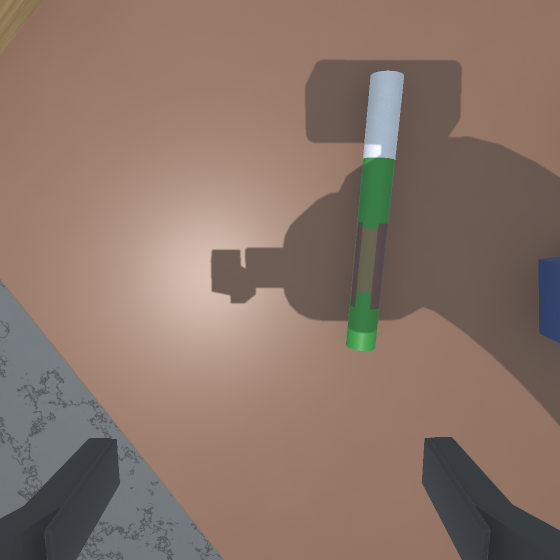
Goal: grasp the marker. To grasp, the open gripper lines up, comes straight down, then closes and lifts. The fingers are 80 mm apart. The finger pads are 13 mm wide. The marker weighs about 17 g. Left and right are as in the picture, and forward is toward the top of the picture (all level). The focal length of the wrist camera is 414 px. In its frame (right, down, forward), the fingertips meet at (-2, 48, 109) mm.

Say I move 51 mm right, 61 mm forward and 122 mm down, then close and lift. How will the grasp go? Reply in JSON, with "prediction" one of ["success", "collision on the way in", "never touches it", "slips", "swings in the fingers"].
{"prediction": "success"}

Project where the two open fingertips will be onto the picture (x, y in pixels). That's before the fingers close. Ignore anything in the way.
(295, 217) and (446, 216)

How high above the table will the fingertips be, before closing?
6 mm

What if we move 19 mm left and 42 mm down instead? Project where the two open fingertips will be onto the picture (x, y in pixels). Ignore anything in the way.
(110, 392) and (331, 391)

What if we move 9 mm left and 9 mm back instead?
(85, 491) and (385, 490)
